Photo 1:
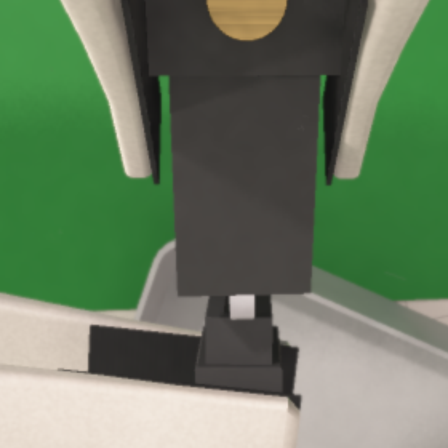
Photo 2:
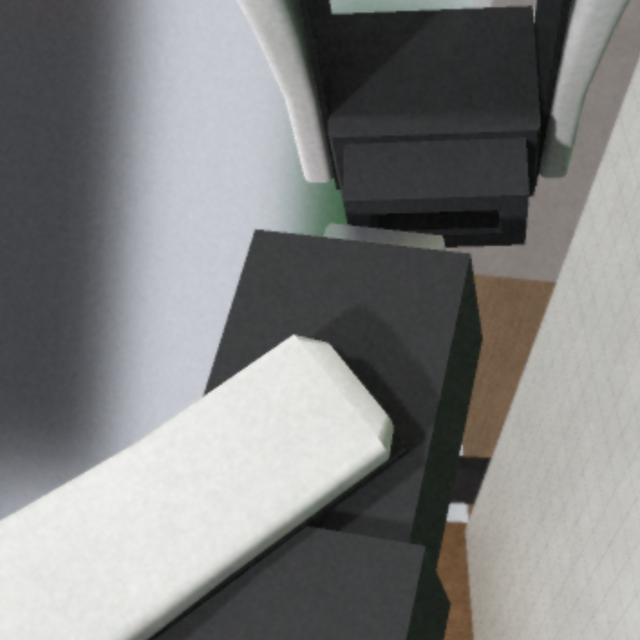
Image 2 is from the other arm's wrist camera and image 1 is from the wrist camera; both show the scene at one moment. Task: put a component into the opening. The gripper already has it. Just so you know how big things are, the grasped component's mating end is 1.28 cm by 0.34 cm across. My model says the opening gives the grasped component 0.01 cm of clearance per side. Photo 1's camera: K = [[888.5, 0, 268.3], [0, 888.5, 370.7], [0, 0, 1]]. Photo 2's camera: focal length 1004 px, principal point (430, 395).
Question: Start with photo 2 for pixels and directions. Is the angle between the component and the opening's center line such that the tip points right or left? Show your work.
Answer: Tip at (388, 237)
30 mm back along its center line: (321, 503)
If it were straight, that would be at (386, 508)
The difference has a component of 66.1 px left
At about 10.51 px/mm, that's 66.1 / 10.51 = 6.3 mm
Its back end leans asin(6.3 / 30) = 12° that way, so its tip points right
Final answer: right

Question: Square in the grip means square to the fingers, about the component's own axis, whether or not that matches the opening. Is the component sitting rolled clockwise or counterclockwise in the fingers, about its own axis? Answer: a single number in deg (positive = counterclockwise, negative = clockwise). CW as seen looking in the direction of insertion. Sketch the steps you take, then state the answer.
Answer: Across its tip, its midline runs from (333, 231) to (443, 243)
Square in the fingers, that would run from (332, 229) to (444, 245)
So it's rolled about 3° counterclockwise
Final answer: 3

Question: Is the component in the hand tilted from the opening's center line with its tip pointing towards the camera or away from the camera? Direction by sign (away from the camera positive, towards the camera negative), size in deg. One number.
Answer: -1

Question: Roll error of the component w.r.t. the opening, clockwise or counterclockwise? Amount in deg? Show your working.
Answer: Across its tip, its midline runs from (333, 231) to (443, 243)
Matched to the opening, that would run from (332, 229) to (444, 246)
So it's rolled about 4° counterclockwise
Final answer: 4° counterclockwise
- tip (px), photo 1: (239, 300)
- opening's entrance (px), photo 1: (239, 300)
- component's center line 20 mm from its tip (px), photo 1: (239, 168)
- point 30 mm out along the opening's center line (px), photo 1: (239, 96)
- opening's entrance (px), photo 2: (437, 223)
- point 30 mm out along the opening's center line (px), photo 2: (442, 492)
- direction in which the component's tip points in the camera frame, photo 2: [0.20, -0.91, 0.37]
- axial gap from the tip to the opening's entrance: 1.4 mm
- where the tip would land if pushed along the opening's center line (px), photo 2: (388, 226)
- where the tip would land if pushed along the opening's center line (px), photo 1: (239, 309)

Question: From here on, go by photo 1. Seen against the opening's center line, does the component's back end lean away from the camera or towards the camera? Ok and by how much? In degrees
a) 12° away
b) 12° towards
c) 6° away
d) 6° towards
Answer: b
